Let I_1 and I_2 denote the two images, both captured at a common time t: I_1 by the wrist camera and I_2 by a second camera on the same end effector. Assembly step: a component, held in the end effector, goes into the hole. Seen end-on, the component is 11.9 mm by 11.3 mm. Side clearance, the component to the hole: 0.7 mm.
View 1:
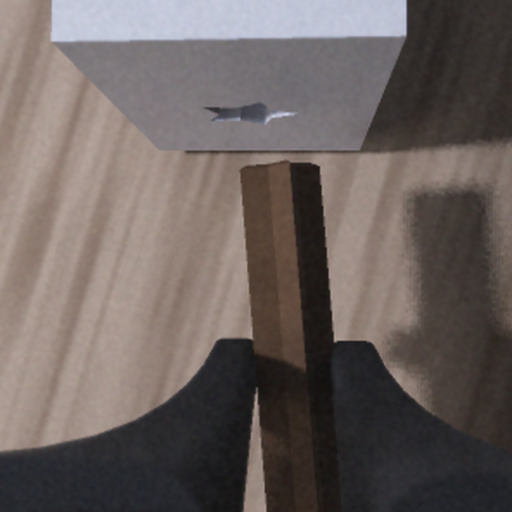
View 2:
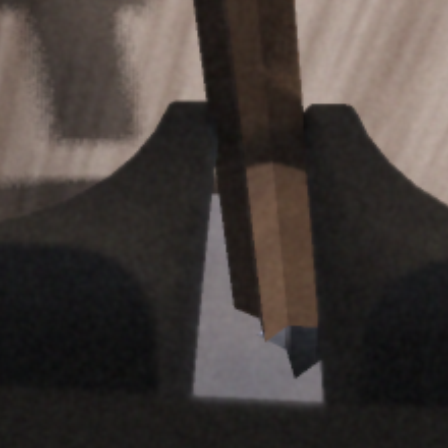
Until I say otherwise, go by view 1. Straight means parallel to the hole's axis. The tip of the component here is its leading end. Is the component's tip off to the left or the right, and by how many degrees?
The left, 5°
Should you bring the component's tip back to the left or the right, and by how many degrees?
The right, 5°
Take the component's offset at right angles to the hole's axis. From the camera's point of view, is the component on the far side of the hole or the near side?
The near side
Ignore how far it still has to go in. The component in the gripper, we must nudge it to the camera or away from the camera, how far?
Away from the camera, 3 mm.
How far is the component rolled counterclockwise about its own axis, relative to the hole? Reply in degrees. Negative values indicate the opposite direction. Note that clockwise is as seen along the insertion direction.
0
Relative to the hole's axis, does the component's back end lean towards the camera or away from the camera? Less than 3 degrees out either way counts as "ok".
ok
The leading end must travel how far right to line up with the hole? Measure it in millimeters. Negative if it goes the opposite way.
-4
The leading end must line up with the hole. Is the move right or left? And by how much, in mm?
left, 4 mm
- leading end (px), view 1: (275, 166)
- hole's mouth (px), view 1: (247, 114)
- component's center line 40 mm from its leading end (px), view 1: (298, 445)
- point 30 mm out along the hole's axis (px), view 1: (244, 316)
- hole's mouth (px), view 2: (310, 336)
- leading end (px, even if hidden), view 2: (280, 309)
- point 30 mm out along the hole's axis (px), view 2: (318, 170)
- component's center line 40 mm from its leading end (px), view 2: (254, 59)
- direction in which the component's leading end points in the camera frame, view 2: [0.12, 0.88, 0.46]
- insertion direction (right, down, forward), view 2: [0.03, 0.88, 0.48]
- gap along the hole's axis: 8 mm
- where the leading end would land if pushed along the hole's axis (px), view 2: (279, 352)
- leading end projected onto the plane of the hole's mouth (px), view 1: (276, 109)
